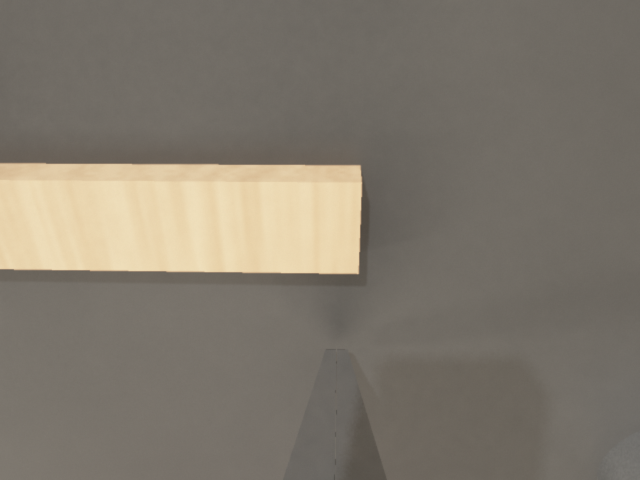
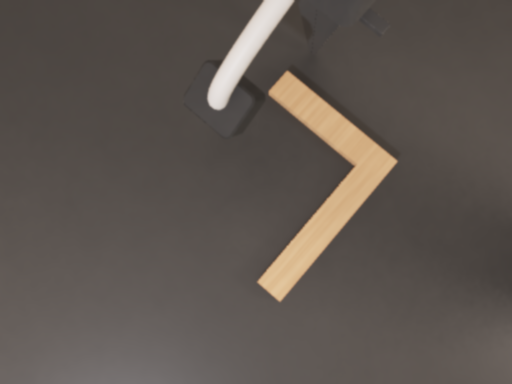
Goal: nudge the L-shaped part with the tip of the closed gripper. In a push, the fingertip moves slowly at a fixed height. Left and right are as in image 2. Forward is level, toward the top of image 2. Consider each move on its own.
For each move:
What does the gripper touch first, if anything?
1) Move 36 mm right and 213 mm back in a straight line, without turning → The L-shaped part
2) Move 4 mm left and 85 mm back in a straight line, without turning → The L-shaped part
